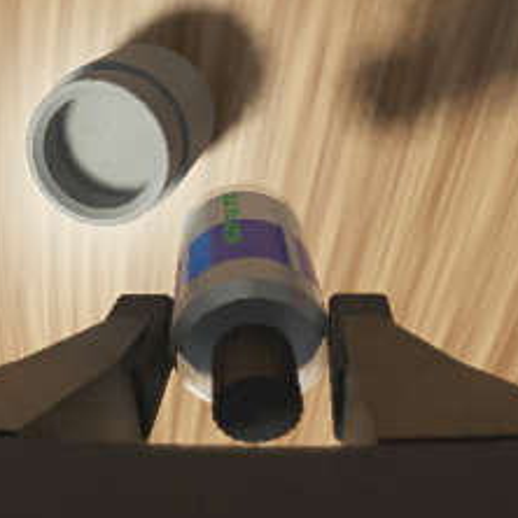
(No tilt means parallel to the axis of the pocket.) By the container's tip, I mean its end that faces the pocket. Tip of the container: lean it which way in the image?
Right
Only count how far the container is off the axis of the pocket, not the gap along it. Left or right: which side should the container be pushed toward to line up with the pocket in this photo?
left
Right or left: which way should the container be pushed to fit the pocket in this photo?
It should be pushed to the left.
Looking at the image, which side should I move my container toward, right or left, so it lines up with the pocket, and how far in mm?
Left, 37.9 mm
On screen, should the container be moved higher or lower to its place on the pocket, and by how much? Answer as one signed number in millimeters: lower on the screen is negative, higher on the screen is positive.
+12.2 mm
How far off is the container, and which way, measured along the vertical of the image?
12.2 mm toward the bottom
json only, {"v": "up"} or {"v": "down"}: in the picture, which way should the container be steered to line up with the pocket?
{"v": "up"}
